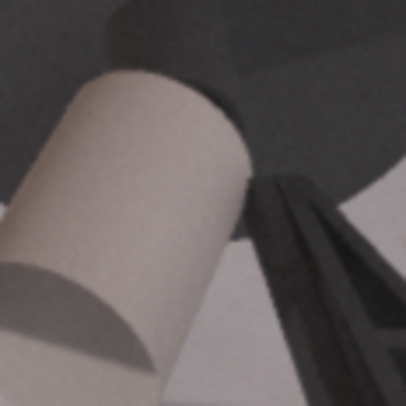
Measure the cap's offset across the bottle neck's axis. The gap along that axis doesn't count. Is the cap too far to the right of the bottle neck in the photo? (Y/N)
N
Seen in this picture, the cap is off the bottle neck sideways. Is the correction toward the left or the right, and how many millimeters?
Toward the right, 2 mm
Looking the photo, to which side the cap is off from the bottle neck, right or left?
Left
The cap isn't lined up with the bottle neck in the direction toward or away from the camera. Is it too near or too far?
Too near
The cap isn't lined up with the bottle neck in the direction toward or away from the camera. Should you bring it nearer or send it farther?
Farther
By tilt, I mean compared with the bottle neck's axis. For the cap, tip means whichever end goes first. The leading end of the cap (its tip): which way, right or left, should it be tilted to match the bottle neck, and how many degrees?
Left, 23°
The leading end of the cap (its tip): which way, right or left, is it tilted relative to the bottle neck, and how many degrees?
Right, 23°
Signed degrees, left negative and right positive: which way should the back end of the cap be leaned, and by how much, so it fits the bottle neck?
+23°
